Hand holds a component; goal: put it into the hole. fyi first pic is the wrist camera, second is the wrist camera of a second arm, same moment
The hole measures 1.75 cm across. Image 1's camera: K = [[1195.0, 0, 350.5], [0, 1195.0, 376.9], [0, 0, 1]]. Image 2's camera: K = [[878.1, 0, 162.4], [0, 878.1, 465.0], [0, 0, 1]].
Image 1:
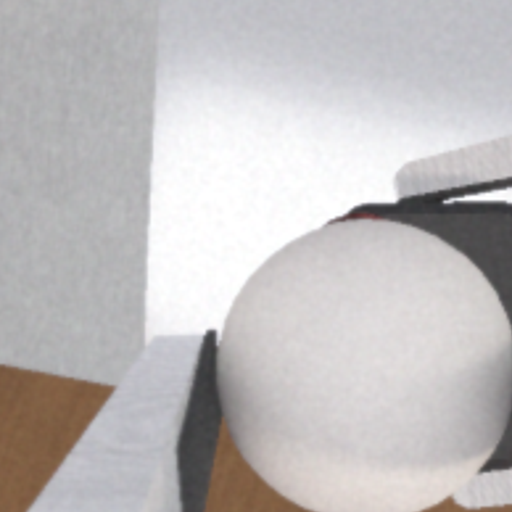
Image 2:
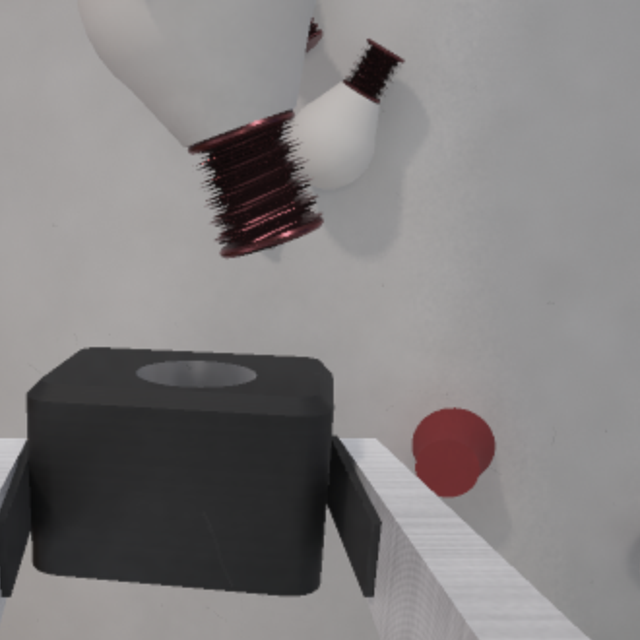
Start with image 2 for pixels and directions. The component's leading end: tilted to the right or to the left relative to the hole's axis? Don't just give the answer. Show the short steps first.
Leading end at (272, 241)
30 mm back along its center line: (212, 35)
If it were straight, that would be at (283, 22)
The difference has a component of 70.5 px to the left
At about 7.09 px/mm, that's 70.5 / 7.09 = 9.9 mm
Its tail end leans asin(9.9 / 30) = 19° that way, so its leading end points to the right
Final answer: right
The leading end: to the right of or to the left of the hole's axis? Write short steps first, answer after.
Leading end at (272, 241), hole at (196, 373)
Gap along the axis ≈ 17.9 mm
Pushed straight in, it lands at (266, 357)
Its miss has a component of 69.2 px to the right
Scale that way ≈ 6.59 px/mm
Offset = 69.2 / 6.59 = 10.5 mm
Final answer: right
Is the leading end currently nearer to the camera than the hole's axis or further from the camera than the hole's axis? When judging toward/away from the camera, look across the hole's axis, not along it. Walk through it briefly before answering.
Leading end at (272, 241), hole at (196, 373)
Gap along the axis ≈ 17.9 mm
Pushed straight in, it lands at (266, 357)
Its miss has a component of 18.0 px further from the camera
Scale that way ≈ 1.38 px/mm
Offset = 18.0 / 1.38 = 13.0 mm
Final answer: further
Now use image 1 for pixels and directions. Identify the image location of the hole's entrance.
(451, 327)
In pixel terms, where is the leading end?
(358, 267)
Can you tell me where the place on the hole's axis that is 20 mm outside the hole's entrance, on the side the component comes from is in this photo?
(457, 332)
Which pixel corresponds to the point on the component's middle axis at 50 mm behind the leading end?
(369, 417)
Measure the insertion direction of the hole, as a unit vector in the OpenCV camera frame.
[0.04, -0.07, 1.00]
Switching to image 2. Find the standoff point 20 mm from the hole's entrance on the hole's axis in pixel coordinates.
(199, 231)
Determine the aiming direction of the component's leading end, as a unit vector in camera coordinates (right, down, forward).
[0.32, 0.90, 0.30]
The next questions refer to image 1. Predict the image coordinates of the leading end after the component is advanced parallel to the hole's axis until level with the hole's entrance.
(362, 269)
